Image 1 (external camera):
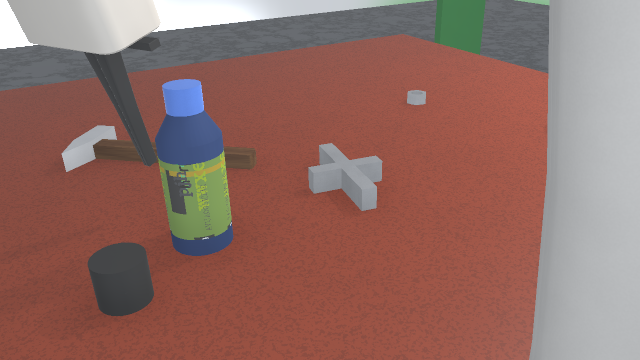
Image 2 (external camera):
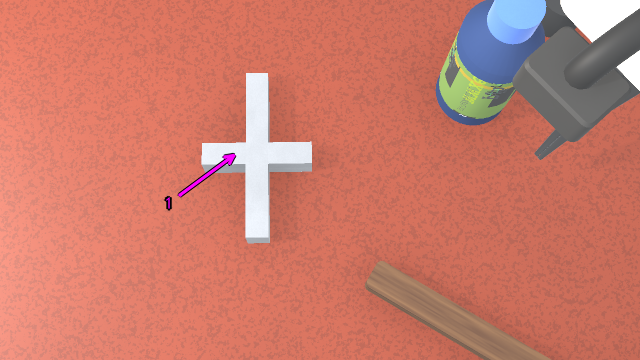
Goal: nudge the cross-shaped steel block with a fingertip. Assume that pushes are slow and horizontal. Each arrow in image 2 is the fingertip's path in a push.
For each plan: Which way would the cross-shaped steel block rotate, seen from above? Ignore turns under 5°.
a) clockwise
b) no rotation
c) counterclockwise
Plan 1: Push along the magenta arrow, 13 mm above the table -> a
